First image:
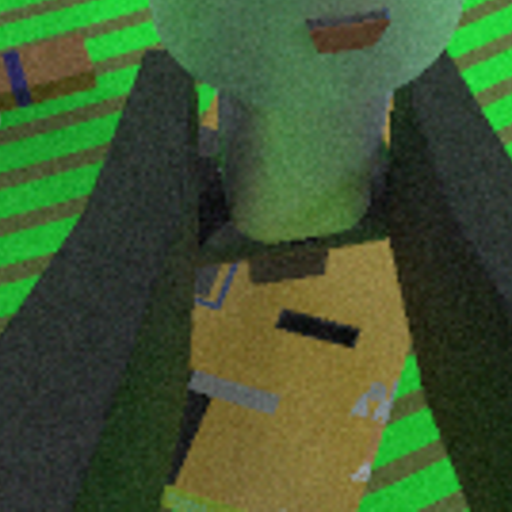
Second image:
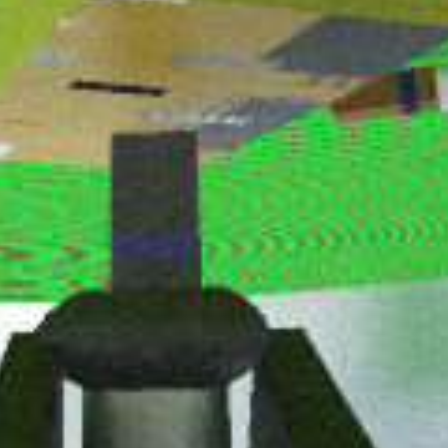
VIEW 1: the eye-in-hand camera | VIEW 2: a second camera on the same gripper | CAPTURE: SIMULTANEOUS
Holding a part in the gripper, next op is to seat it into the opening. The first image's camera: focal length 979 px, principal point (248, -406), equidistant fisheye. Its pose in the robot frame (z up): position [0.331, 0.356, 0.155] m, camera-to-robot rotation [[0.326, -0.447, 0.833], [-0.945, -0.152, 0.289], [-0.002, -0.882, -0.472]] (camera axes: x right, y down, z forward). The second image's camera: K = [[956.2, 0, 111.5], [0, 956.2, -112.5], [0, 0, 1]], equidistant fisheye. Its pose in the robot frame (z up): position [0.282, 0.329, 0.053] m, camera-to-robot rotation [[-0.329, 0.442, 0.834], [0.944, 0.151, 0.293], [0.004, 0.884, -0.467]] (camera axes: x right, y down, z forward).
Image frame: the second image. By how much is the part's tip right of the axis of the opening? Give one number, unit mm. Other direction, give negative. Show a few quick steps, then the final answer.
Tip at (154, 133), opening at (119, 88)
Gap along the axis ≈ 3.3 mm
Pushed straight in, it lands at (153, 105)
Its miss has a component of 34.2 px right
Scale that way ≈ 9.09 px/mm
Offset = 34.2 / 9.09 = 3.8 mm
Answer: 3.8
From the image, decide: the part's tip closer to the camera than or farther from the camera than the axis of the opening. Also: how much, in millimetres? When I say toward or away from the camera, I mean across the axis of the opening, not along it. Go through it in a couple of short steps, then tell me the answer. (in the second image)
The second image: tip at (154, 133), opening at (119, 88)
The first image: tip at (286, 274), opening at (318, 328)
Let g be the gap along the axis, d the offset away from the second image's camera, and s the offset to the right in the second image
s ≈ 3.8 mm
In the second image it looks 5.1 mm out along the axis: 0.96 g + 0.27 d - 0.01 s = 5.1
In the first image it looks 6.9 mm out along the axis: 0.33 g + 0.92 d - 0.21 s = 6.9
Solving: g = 3.3 mm, d = 7.2 mm
Answer: farther, 7.2 mm
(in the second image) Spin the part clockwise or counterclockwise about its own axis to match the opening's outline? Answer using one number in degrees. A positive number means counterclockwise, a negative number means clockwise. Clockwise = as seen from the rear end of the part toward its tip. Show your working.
Across its tip, its midline runs from (113, 135) to (194, 132)
Matched to the opening, that would run from (115, 131) to (191, 136)
So it's rolled about 27° counterclockwise
Answer: -27
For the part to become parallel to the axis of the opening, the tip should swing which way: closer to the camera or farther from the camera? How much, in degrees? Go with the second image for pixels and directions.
0°
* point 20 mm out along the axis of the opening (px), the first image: (327, 274)
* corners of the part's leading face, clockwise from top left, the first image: (250, 272), (319, 262), (322, 275), (252, 285)
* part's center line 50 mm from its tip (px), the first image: (301, 73)
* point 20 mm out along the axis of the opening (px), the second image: (120, 275)
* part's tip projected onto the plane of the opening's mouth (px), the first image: (285, 282)
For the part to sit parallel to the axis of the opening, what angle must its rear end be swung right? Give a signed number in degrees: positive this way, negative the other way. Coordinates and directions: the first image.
0
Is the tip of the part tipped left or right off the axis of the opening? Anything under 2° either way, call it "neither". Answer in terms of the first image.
neither
